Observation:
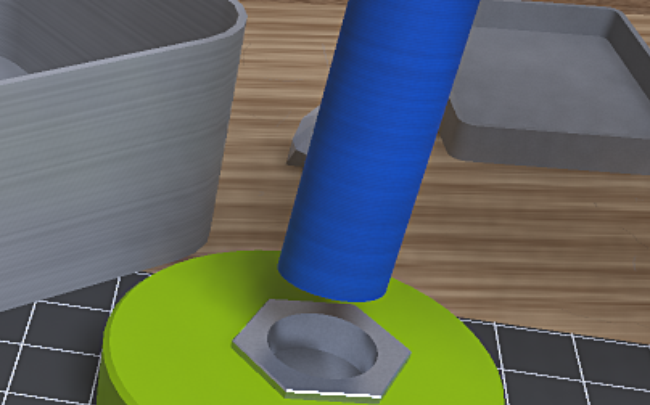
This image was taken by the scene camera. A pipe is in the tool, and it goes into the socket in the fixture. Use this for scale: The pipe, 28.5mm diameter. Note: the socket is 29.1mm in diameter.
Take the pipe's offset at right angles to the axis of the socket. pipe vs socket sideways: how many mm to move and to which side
2.0 mm, right

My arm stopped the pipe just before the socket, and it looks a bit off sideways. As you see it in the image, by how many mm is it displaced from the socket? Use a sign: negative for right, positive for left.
+2.0 mm

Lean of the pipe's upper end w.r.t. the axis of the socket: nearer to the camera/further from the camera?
further

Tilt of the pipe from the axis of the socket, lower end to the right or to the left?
left

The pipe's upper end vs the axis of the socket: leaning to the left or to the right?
right

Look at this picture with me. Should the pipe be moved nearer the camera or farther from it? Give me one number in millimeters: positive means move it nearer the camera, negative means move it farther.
+8.1 mm
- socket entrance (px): (322, 345)
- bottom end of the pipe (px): (331, 277)
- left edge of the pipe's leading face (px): (277, 263)
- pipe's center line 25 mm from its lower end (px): (358, 185)
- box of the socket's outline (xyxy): [267, 313, 377, 378]
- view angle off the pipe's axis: 68°
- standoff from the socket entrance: 15.7 mm
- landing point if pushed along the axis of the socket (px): (319, 326)
